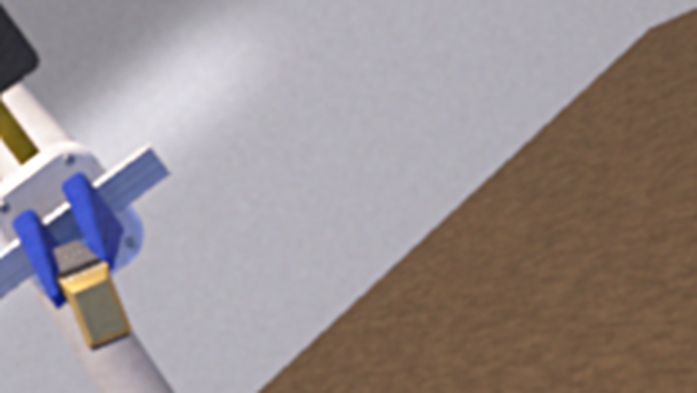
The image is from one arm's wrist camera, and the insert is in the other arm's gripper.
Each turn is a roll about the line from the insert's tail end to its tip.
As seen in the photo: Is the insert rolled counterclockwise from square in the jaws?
no
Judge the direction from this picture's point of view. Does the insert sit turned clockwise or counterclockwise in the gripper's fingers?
clockwise
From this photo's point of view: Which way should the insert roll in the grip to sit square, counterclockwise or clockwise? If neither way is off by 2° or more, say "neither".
counterclockwise
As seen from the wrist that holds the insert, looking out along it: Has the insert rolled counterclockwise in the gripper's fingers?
yes
